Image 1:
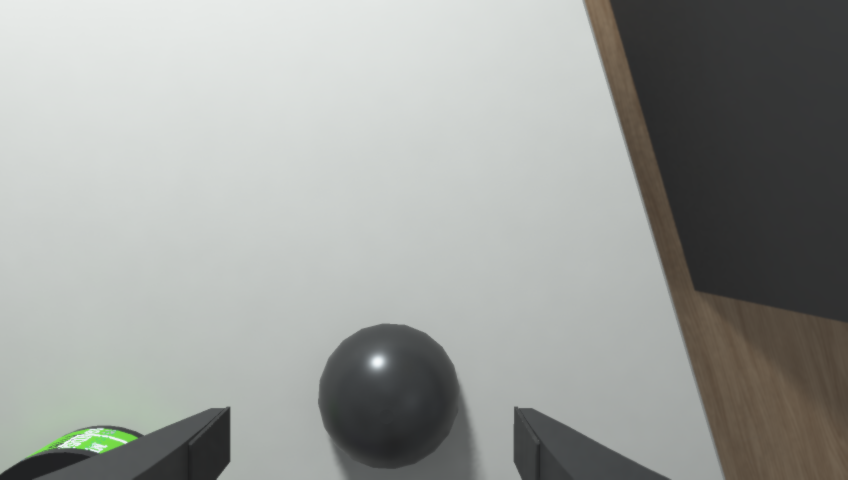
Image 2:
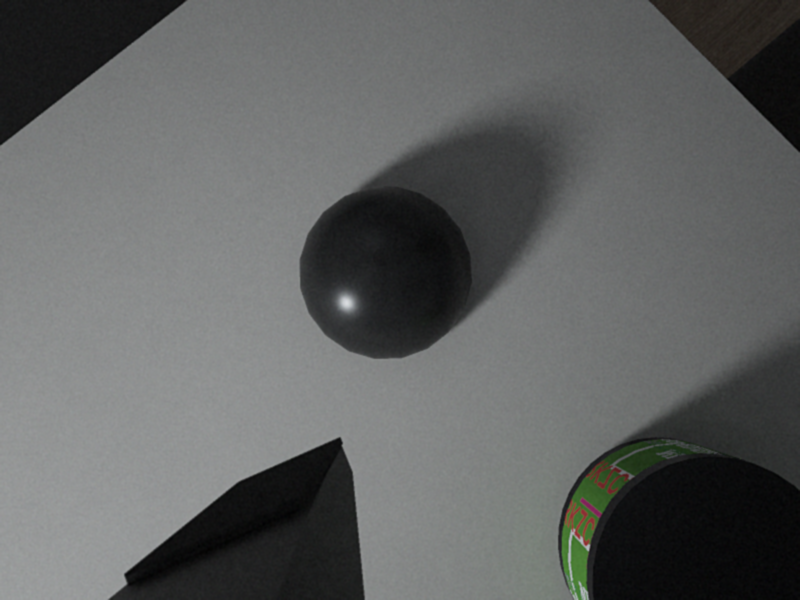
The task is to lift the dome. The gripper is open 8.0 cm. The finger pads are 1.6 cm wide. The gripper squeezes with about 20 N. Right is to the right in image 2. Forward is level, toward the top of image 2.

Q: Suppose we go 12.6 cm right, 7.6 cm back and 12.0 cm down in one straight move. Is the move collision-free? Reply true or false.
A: false
